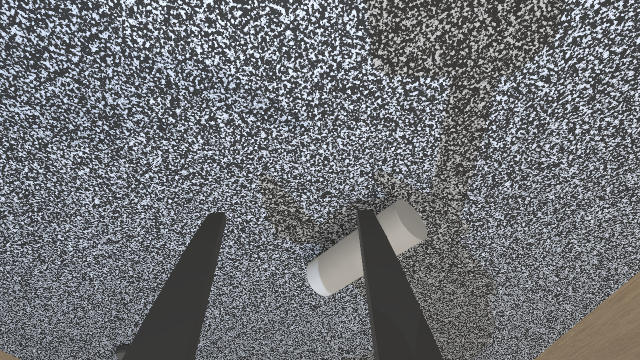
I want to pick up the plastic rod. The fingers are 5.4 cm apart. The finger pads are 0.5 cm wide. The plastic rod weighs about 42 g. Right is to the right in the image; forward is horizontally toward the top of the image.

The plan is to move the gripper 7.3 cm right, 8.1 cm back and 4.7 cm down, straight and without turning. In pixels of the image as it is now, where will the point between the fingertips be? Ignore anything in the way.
[406, 235]

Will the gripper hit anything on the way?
Yes.

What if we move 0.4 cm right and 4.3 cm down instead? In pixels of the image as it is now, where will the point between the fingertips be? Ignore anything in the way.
[302, 149]

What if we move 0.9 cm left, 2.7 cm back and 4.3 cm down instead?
[281, 187]

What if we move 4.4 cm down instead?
[295, 147]

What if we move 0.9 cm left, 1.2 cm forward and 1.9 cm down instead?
[271, 162]
